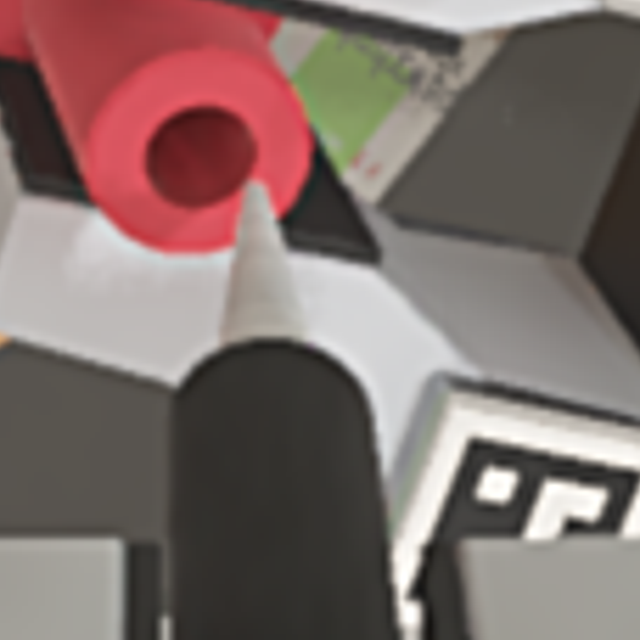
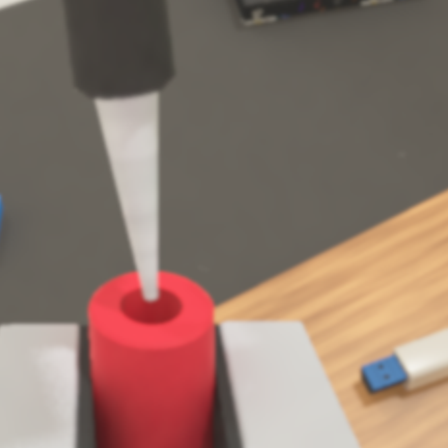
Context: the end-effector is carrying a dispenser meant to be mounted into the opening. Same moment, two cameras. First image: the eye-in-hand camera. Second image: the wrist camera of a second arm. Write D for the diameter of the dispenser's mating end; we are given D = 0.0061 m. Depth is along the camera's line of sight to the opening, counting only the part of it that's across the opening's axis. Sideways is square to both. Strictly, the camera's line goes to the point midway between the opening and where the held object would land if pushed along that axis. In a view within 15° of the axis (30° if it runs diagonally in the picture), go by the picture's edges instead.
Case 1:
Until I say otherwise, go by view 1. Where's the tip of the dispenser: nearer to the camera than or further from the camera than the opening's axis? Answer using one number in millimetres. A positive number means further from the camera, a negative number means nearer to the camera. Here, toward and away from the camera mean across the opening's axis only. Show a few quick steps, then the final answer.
View 1: tip at (254, 191), opening at (200, 157)
View 2: tip at (151, 297), opening at (151, 305)
Let g be the gap along the axis, d the offset away from view 1's camera, and s the offset to the right in view 1
s ≈ 1.8 mm
In view 1 it looks 3.0 mm out along the axis: 0.5 g + 0.87 d - 0.01 s = 3.0
In view 2 it looks 0.8 mm out along the axis: 0.81 g - 0.41 d - 0.42 s = 0.8
Solving: g = 2.8 mm, d = 1.8 mm
So: 1.8
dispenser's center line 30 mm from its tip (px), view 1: (277, 524)
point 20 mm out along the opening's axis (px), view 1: (291, 343)
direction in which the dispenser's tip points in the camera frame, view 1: [0.07, -0.35, 0.93]
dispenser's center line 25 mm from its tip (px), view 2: (120, 52)
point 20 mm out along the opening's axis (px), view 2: (147, 130)
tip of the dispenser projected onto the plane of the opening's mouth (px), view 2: (151, 320)
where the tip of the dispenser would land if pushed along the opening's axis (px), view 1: (242, 167)
